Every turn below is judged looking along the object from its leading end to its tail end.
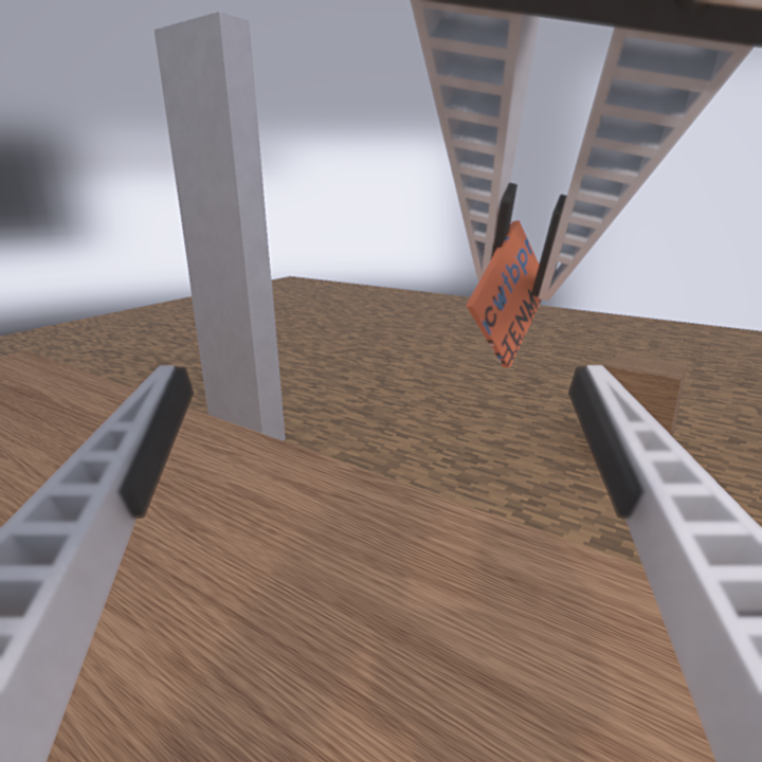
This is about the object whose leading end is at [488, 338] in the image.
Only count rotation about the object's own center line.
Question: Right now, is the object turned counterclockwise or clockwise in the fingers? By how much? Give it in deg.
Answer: 31 degrees counterclockwise
